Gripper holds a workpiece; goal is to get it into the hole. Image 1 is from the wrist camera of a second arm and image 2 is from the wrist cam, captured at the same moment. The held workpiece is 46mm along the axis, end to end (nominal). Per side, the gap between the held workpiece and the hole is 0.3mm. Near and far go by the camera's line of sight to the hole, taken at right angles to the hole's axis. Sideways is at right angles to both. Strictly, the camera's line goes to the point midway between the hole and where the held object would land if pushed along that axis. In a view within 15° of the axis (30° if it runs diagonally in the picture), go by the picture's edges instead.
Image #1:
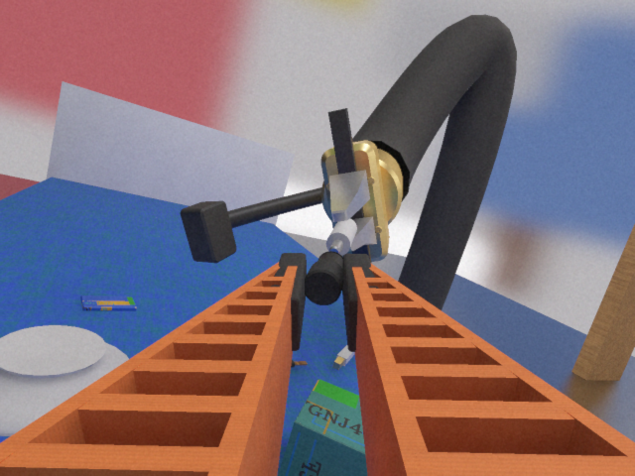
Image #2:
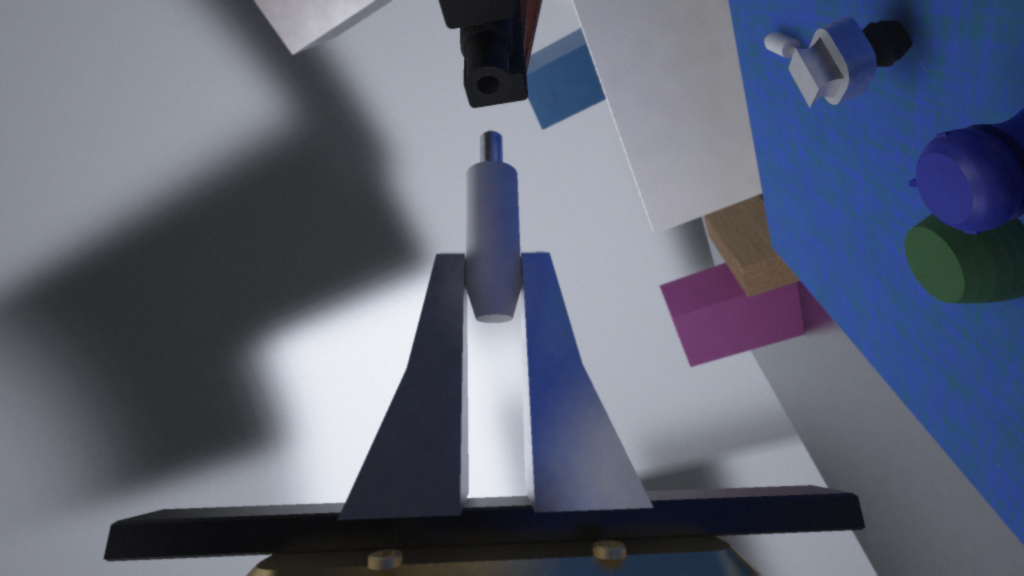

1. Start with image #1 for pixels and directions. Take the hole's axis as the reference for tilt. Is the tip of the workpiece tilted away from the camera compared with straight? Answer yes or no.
yes

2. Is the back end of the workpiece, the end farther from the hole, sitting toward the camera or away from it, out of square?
Toward the camera

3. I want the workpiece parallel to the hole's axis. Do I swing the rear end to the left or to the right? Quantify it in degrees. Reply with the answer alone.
1 degree left

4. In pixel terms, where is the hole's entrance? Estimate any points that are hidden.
(331, 264)

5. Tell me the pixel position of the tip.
(334, 252)

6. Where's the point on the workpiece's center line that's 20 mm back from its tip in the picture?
(341, 238)

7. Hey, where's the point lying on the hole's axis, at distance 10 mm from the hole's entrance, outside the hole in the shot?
(334, 256)

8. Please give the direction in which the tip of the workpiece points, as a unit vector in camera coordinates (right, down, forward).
[-0.22, 0.31, -0.92]

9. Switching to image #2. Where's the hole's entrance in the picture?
(488, 84)

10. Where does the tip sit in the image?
(491, 135)

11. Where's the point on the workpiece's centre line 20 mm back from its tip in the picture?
(492, 210)

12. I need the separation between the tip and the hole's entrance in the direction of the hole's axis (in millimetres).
16.7

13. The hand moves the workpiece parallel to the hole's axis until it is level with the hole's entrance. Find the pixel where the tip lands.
(488, 81)

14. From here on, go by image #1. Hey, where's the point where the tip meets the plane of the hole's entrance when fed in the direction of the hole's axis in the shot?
(328, 265)
